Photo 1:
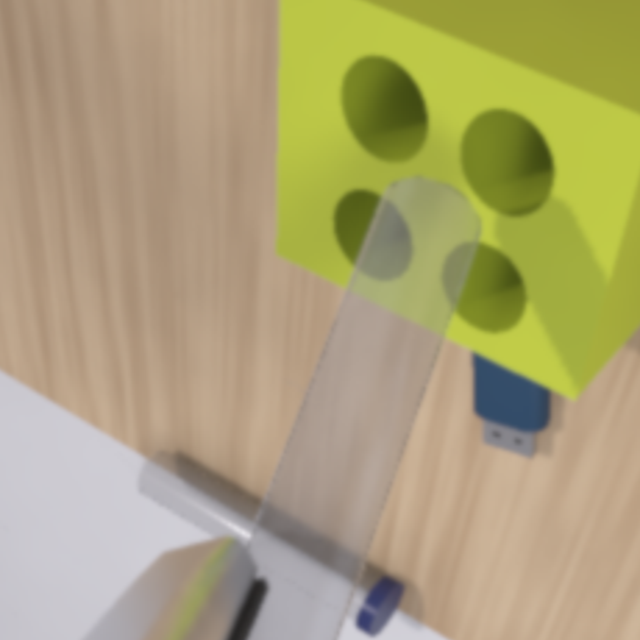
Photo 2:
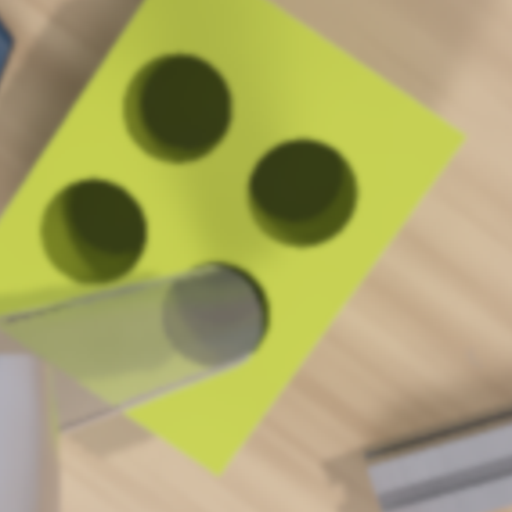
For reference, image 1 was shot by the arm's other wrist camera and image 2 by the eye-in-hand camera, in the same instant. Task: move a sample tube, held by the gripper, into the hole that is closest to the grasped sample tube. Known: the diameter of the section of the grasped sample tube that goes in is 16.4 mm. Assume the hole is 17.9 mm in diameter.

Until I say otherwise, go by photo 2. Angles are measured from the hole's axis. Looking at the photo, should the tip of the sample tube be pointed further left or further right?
It should be pointed further left.
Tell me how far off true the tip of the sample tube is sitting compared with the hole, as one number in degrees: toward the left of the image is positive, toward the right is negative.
-27°
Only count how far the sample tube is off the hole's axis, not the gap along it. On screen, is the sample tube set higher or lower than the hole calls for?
higher
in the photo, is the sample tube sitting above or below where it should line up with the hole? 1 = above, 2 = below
1
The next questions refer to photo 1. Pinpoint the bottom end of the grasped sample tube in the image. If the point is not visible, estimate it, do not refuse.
(433, 211)
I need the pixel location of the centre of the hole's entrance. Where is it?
(506, 164)
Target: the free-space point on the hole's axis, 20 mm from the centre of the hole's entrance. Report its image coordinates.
(444, 213)
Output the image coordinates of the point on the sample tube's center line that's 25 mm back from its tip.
(384, 343)
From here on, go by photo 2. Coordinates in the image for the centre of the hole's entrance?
(216, 314)
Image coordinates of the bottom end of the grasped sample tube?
(216, 317)
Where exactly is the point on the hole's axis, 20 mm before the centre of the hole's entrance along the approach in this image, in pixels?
(212, 337)
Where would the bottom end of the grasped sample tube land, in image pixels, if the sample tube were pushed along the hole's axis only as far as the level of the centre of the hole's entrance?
(219, 298)
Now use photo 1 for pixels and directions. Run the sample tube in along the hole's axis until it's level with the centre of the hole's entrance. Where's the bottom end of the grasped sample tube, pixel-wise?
(492, 165)
